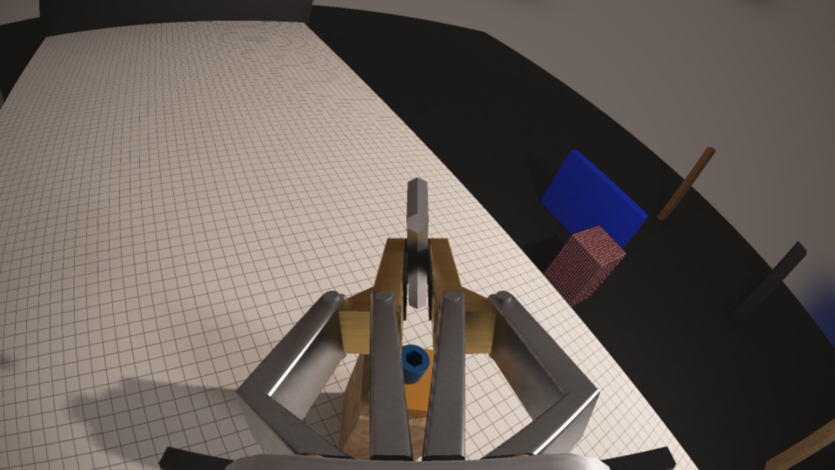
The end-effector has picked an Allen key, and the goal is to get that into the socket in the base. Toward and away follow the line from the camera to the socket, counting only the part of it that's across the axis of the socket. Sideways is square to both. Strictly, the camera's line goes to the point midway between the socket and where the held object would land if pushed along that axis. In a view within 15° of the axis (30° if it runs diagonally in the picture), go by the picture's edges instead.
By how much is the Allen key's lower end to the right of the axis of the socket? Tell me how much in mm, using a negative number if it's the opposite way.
-11.0
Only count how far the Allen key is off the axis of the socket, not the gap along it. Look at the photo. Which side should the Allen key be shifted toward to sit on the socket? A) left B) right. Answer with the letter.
B
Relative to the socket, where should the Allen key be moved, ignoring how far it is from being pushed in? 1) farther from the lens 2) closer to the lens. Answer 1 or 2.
2
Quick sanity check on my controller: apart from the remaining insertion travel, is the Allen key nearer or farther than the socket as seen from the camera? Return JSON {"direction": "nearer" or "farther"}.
{"direction": "farther"}
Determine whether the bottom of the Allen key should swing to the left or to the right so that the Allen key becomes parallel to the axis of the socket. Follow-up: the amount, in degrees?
16 degrees left
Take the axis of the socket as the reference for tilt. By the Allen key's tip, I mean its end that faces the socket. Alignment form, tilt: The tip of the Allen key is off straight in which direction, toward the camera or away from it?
The tip is off straight by 8° away from the camera.
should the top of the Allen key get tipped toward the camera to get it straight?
no
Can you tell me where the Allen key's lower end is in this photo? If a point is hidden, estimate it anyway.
x=417, y=302
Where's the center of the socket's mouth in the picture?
x=414, y=358
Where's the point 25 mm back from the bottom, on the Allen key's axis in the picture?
x=417, y=262
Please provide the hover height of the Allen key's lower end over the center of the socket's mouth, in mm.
21.7
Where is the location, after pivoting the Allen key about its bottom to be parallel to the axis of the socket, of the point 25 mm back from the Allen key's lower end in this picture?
x=436, y=264
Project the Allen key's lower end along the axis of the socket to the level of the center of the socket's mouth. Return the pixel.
x=403, y=328
